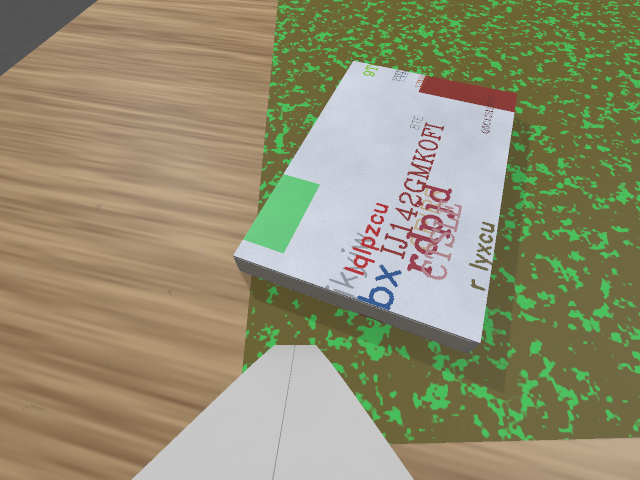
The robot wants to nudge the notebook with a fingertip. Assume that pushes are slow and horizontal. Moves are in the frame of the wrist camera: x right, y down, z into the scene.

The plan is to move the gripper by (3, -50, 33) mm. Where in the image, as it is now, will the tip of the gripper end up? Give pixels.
(309, 207)

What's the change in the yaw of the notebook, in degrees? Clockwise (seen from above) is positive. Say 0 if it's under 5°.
13
